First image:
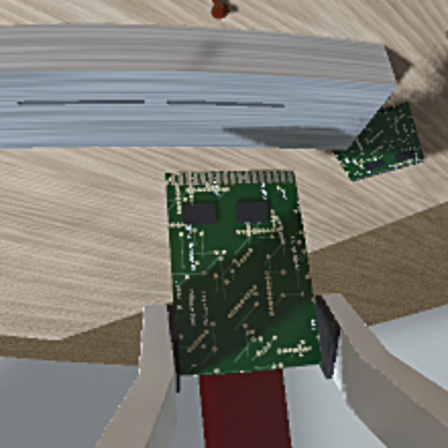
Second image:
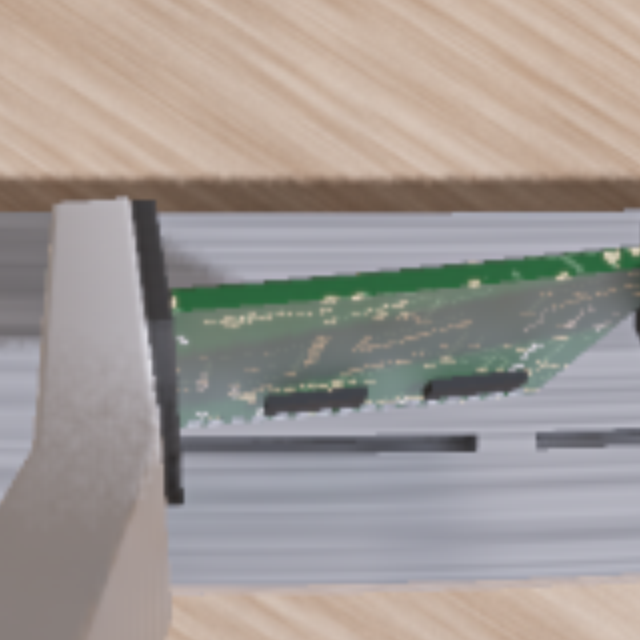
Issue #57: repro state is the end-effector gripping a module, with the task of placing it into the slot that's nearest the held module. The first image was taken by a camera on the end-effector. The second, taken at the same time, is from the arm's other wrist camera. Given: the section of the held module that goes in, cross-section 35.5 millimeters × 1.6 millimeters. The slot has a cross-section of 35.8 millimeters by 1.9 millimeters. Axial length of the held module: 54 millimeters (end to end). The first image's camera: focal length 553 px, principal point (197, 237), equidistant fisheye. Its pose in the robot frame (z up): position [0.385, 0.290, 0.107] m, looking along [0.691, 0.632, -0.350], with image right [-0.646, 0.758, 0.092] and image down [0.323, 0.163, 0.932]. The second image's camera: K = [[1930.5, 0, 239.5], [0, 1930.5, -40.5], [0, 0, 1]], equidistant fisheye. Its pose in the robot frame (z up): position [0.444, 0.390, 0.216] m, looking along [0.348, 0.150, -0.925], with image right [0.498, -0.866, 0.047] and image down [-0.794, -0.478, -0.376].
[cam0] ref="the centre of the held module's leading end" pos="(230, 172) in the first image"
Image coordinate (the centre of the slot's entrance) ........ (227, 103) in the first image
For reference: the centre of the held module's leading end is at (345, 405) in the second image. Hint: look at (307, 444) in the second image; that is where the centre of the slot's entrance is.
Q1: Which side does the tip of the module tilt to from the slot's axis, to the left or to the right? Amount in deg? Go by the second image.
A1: 0.8 degrees left
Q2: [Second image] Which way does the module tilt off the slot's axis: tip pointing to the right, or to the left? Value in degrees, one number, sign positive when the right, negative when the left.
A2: -0.8
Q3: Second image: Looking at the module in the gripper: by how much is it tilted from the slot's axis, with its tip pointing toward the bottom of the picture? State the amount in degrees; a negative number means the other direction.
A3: +0.1
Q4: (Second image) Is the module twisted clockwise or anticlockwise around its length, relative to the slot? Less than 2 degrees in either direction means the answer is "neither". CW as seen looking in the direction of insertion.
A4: Anticlockwise
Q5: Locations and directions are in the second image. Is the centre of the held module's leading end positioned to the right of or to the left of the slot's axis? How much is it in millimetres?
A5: 1.8 mm right
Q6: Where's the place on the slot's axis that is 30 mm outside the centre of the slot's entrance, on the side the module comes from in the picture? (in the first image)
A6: (240, 197)
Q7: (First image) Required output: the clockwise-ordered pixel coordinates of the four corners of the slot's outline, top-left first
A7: (166, 100), (286, 104), (284, 108), (166, 104)
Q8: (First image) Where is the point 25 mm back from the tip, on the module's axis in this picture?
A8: (240, 259)
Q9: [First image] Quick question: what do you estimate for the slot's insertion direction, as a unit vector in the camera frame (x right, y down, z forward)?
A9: [-0.09, -0.93, 0.35]
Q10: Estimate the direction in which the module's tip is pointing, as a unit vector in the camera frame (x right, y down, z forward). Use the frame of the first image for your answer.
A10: [-0.08, -0.93, 0.35]
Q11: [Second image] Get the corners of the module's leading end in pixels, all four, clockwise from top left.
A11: (153, 413), (530, 377), (532, 393), (154, 430)
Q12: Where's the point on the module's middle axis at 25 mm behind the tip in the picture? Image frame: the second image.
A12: (380, 355)
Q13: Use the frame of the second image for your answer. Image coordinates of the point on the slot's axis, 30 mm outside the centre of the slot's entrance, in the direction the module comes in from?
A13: (334, 399)
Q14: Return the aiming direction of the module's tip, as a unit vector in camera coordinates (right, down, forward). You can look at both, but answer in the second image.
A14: [-0.06, 0.38, 0.92]
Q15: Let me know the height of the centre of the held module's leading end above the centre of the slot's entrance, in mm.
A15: 22.1
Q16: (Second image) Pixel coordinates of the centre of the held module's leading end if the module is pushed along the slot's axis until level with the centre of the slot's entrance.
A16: (324, 437)
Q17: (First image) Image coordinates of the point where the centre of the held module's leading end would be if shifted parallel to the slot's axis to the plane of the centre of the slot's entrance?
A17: (221, 105)
